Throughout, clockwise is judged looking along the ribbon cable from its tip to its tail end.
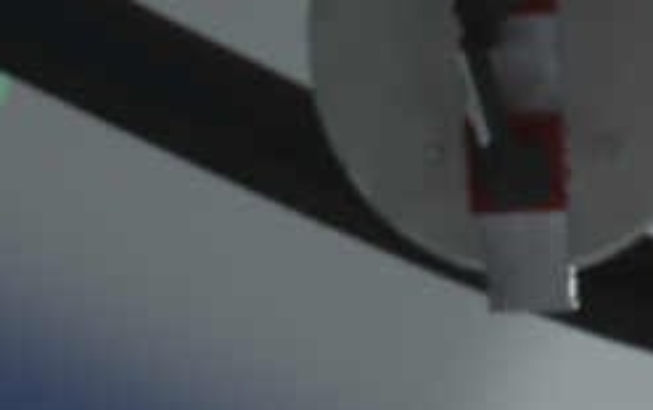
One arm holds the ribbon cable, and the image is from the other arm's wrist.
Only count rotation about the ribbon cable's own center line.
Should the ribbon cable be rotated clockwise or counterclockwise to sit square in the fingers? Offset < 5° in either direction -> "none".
clockwise
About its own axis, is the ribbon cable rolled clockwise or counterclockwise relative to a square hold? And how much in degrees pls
counterclockwise, 13.9°
